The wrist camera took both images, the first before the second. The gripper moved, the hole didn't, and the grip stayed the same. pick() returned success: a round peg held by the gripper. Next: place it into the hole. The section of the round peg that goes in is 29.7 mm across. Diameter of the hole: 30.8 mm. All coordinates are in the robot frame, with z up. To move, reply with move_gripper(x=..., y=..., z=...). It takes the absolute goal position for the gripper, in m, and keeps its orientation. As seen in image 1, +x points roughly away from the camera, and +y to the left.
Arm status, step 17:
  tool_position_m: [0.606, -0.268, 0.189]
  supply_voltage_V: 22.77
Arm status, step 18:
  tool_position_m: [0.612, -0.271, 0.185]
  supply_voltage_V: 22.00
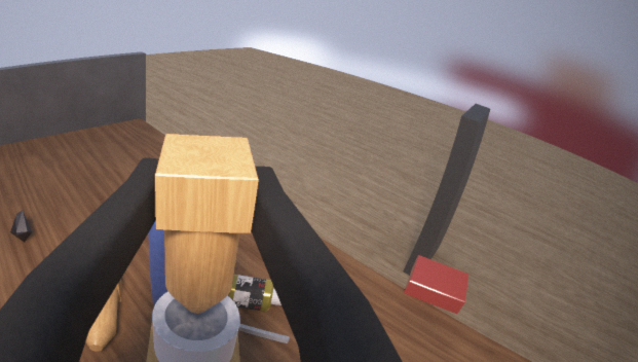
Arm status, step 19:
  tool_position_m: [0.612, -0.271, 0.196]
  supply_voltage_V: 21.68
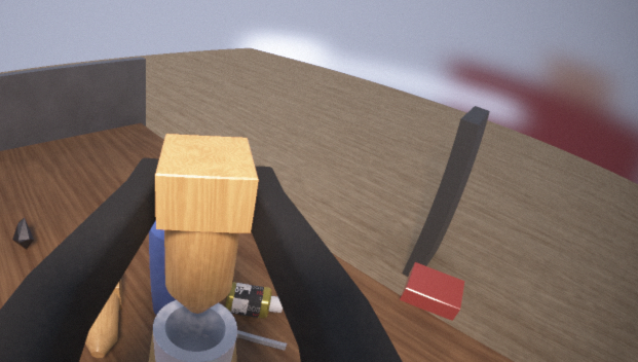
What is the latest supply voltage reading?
21.68 V

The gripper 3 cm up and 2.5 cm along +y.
move_gripper(x=0.612, y=-0.246, z=0.226)

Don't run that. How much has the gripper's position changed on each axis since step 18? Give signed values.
[0.000, 0.000, 0.011]

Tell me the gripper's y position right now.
-0.271
